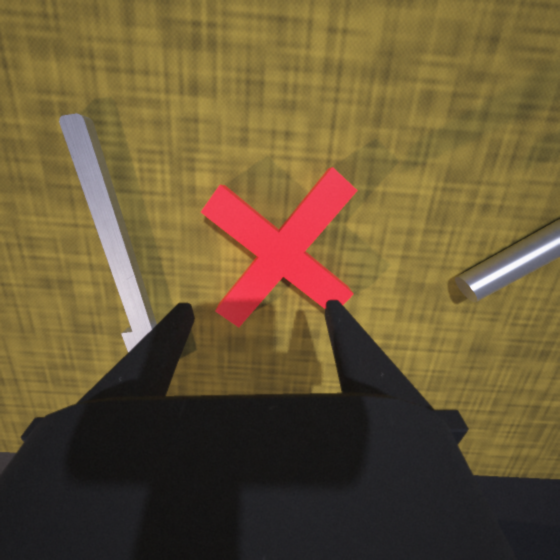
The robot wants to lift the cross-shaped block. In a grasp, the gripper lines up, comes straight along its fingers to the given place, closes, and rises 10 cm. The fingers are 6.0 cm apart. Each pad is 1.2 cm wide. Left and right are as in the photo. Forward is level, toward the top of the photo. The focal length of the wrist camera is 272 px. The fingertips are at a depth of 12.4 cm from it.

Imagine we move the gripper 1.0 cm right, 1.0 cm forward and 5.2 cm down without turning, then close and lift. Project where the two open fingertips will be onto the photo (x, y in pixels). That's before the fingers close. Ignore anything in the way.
[232, 260] and [328, 258]

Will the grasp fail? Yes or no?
No
